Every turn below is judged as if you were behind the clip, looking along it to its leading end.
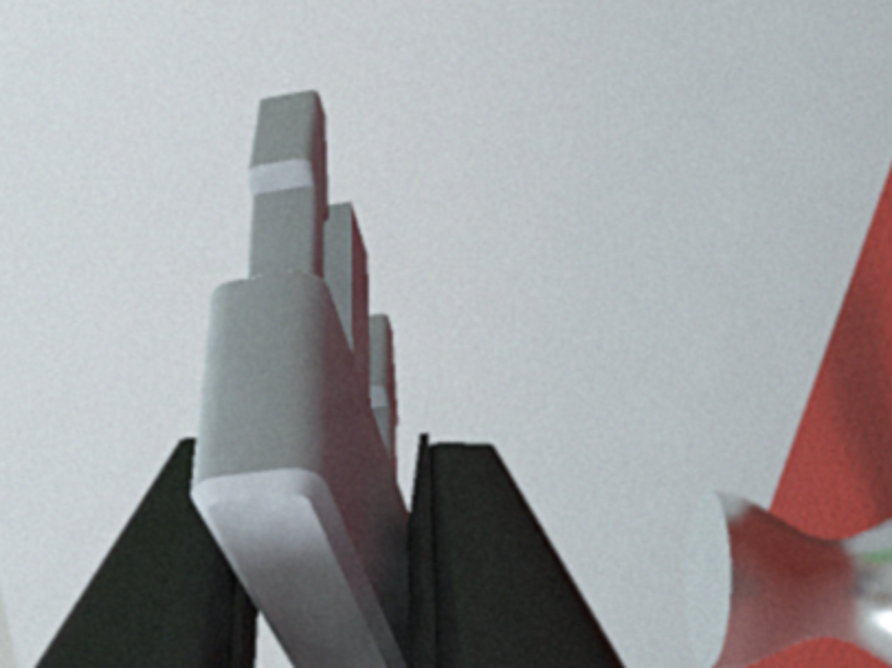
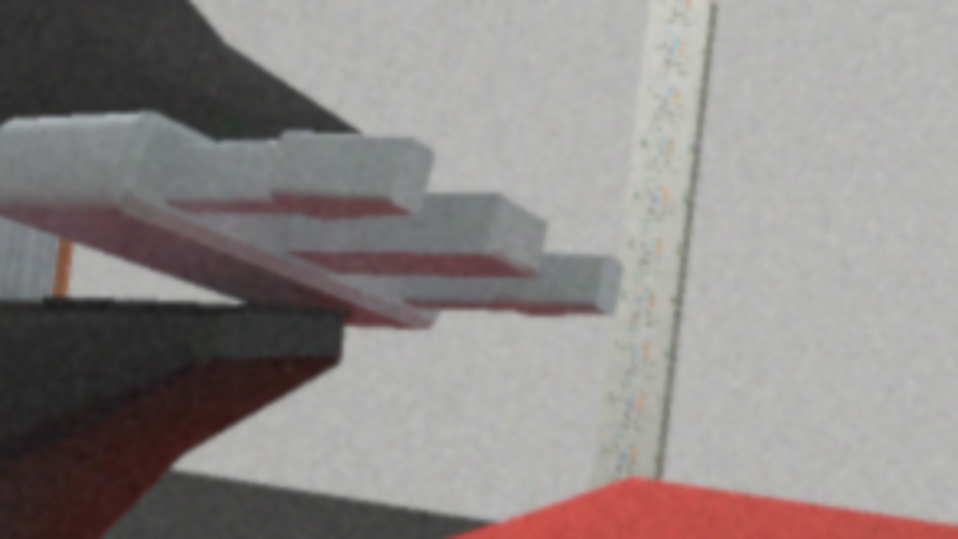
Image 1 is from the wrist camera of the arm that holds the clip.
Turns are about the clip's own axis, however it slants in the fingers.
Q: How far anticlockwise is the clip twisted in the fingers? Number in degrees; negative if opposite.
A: 14
